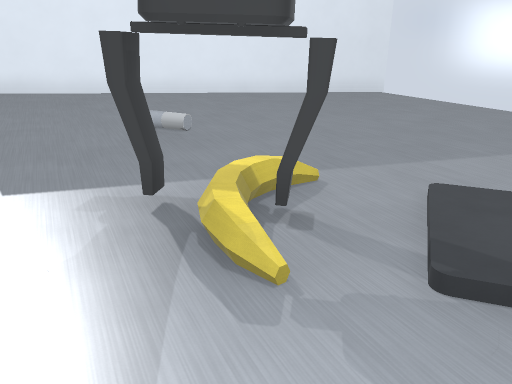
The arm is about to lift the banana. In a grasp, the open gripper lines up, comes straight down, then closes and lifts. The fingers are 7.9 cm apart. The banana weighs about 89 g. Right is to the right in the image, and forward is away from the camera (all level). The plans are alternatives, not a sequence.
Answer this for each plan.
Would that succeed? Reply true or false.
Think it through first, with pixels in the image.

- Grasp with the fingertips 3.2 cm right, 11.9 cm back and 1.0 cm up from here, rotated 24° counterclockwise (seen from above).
Open fingertips: (176, 269) and (360, 252)
Their height above the table: 1.9 cm
Way in: clear.
Between the pads: nothing. They close 2.4 cm to the side of it.
Answer: false

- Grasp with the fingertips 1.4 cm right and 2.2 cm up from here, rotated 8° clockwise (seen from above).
Open fingertips: (182, 156) and (299, 168)
Their height above the table: 3.2 cm
Way in: clear.
Between the pads: nothing. They close 0.6 cm short of it.
Answer: false
